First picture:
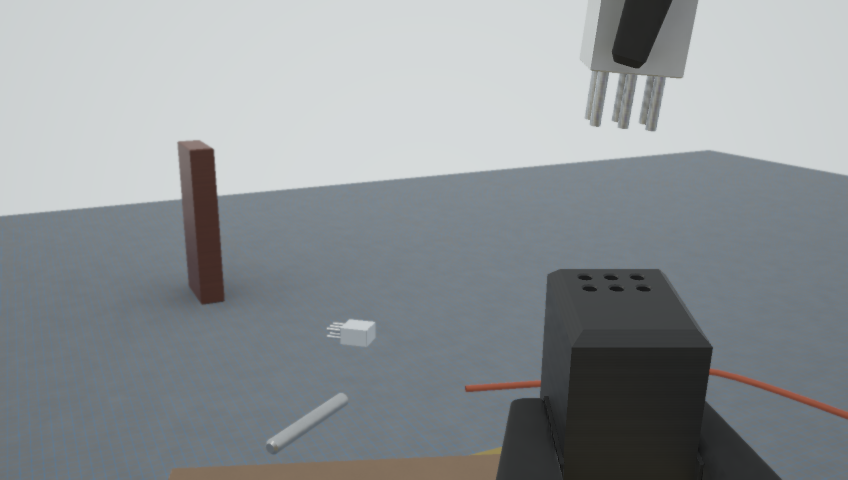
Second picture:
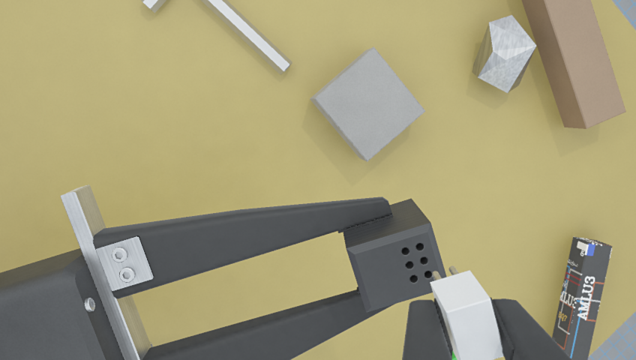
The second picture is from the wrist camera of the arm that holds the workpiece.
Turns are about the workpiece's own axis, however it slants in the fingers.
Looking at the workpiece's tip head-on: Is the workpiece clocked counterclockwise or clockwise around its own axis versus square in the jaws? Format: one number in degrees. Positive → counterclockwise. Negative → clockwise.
-16
